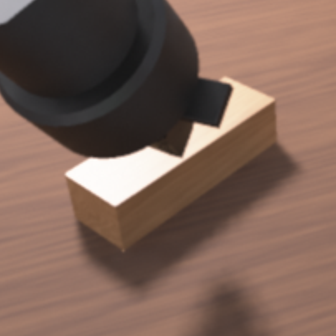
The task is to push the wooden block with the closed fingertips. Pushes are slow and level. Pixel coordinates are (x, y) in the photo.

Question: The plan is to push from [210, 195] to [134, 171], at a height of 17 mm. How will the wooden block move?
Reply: It slides, and turns clockwise by about 25° (seen from above).
